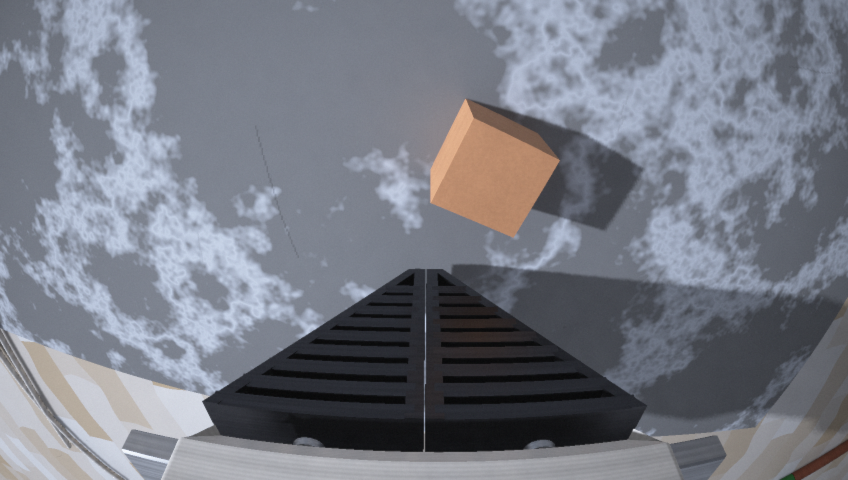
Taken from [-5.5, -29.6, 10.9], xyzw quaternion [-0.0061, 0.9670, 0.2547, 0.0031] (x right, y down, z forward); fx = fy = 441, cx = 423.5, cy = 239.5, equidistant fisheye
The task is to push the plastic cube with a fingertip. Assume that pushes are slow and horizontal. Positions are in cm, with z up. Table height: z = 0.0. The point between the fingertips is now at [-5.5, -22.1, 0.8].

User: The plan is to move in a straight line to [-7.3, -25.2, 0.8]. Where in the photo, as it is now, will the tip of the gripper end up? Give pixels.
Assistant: [498, 198]

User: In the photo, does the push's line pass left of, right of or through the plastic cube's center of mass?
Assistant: Right of it

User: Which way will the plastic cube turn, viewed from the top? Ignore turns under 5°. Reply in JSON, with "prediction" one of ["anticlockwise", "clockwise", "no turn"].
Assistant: {"prediction": "anticlockwise"}

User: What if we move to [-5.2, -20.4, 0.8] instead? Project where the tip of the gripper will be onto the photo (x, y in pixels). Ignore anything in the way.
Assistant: [416, 339]
